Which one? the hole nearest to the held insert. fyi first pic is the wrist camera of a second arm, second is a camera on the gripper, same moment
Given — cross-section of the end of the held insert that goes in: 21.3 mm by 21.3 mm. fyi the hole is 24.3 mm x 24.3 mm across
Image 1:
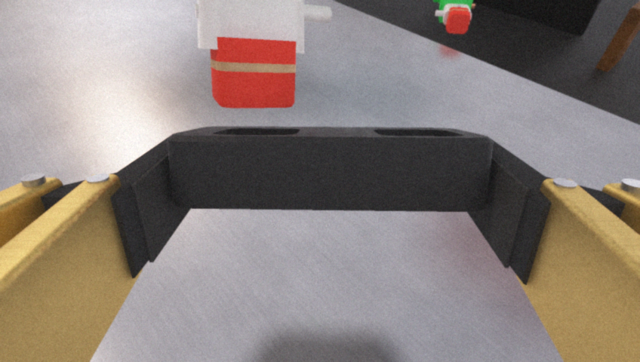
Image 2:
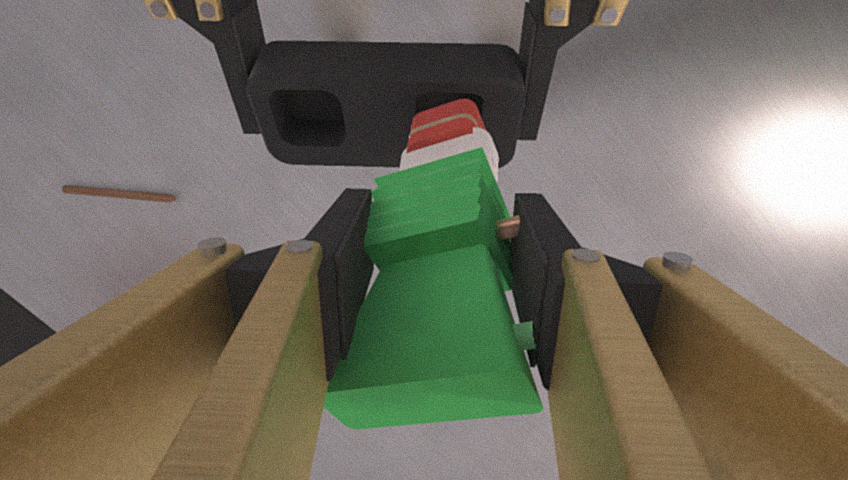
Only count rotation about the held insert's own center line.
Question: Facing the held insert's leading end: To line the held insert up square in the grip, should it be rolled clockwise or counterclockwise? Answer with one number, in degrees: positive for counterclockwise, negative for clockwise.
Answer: 23

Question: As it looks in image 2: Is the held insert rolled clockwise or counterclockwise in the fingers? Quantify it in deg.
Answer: 23° counterclockwise

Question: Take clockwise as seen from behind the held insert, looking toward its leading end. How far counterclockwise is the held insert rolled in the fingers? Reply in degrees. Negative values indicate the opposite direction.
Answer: 23

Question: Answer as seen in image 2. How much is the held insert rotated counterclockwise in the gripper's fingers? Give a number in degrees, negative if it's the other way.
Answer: 23
